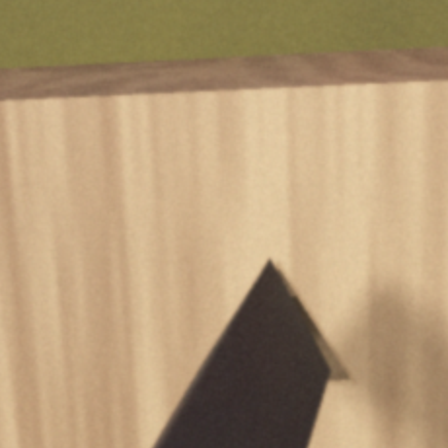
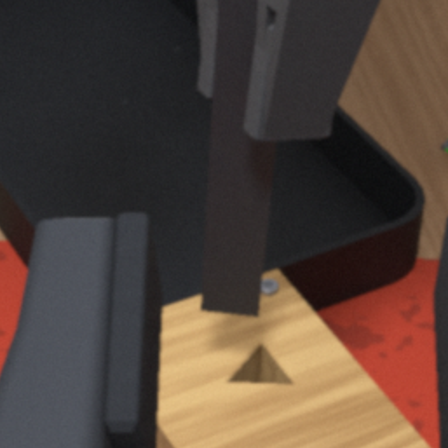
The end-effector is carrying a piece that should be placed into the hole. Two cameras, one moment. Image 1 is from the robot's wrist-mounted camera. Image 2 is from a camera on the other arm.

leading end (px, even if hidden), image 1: (268, 328)
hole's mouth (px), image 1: (281, 345)
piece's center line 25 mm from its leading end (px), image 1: (226, 416)
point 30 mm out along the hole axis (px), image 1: (267, 438)
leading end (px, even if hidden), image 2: (230, 304)
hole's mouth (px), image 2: (261, 368)
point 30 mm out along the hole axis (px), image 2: (265, 264)
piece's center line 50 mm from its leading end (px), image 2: (246, 113)
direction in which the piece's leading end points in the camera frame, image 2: [-0.09, 0.66, 0.74]
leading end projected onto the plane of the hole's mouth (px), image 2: (229, 380)
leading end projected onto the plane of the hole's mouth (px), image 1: (279, 273)

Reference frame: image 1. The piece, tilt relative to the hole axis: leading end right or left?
right

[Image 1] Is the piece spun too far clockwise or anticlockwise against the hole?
clockwise

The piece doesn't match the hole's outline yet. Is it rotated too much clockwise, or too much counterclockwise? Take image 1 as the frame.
It's rotated too much clockwise.

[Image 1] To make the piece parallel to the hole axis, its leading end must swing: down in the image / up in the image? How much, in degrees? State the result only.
down, 0.3°

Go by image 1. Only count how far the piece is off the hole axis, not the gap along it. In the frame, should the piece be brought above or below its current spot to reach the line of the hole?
Below

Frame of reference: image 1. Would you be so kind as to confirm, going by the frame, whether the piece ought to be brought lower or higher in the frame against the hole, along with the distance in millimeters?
Lower, 8.1 mm

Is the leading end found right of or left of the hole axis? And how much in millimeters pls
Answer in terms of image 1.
left, 0.5 mm

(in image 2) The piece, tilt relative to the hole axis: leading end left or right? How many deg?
left, 2.3°

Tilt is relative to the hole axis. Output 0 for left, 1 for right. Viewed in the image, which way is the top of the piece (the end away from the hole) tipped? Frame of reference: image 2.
1
